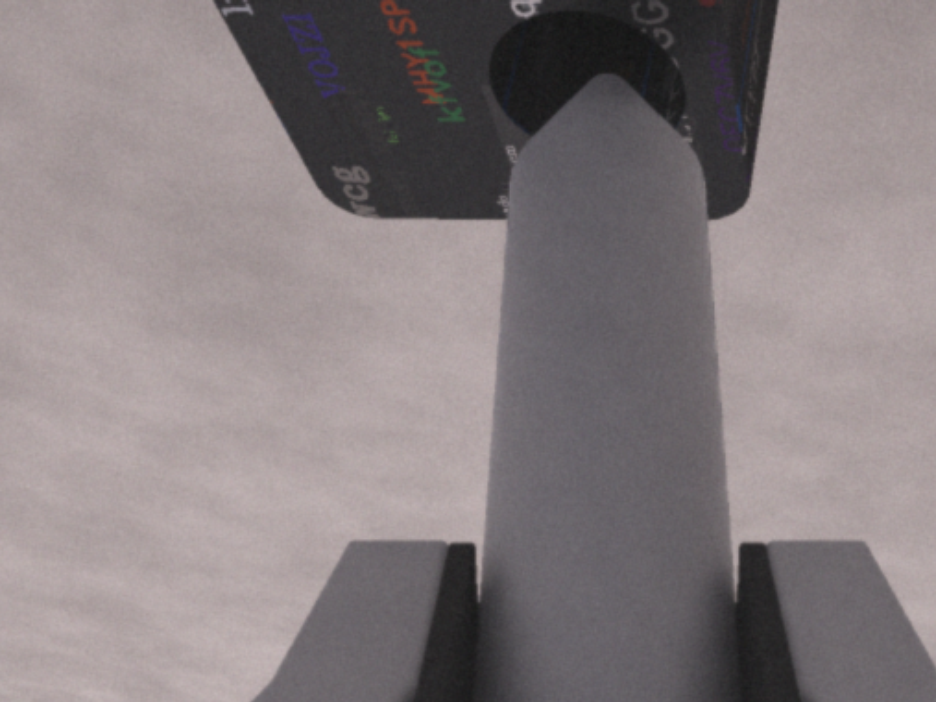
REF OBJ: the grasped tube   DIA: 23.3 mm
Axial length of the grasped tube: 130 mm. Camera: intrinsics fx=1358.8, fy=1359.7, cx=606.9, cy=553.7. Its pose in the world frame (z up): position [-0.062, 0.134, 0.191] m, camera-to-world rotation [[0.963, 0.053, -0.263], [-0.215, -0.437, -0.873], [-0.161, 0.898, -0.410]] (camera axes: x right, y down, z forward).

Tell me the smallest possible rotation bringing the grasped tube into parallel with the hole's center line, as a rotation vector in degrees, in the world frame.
[12, -12, 0]

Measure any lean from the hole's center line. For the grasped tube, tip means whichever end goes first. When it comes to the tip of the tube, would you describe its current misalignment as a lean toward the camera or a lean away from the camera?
Away

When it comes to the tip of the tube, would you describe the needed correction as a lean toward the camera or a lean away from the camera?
Toward

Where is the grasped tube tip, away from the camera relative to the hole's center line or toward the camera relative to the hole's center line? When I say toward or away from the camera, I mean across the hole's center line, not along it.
Toward

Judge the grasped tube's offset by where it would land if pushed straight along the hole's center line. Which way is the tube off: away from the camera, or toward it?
toward

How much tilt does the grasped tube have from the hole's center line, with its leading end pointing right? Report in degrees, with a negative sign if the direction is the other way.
-6.6

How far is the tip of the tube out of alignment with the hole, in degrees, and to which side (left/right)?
6.6 degrees, left

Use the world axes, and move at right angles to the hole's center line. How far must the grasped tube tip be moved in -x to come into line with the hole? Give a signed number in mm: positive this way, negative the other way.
+3.5

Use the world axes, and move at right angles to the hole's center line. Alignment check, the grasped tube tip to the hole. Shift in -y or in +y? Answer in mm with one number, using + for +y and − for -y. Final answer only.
-1.4
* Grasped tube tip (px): (607, 93)
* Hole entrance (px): (586, 89)
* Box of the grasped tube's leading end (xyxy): [584, 73, 629, 113]
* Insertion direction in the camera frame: [0.16, -0.90, 0.41]
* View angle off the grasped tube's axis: 32.6°
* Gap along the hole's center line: 2.3 mm
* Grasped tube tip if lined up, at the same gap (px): (583, 102)
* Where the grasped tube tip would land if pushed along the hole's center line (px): (610, 80)
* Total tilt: 16.9°
